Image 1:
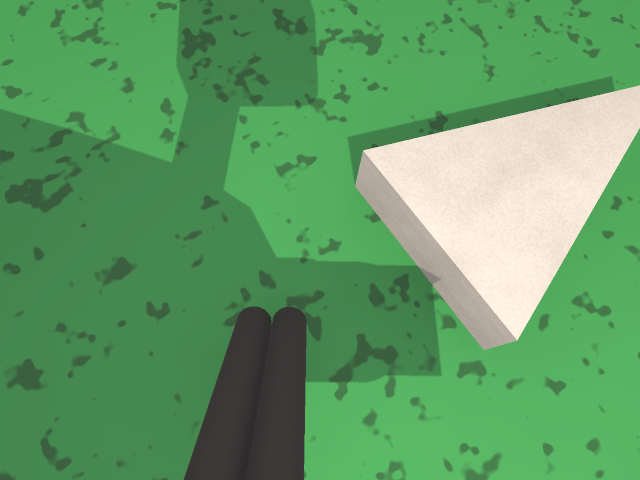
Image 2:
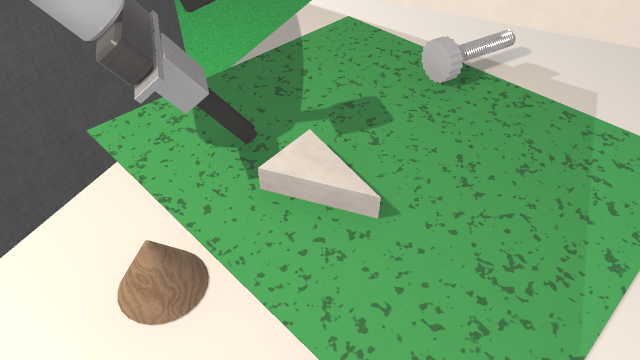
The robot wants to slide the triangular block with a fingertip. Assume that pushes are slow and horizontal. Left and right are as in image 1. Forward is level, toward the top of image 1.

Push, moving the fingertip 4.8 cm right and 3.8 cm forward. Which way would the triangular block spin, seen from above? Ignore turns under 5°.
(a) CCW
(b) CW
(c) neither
b

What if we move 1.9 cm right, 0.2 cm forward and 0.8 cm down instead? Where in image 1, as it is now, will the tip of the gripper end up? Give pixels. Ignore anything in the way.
[336, 327]
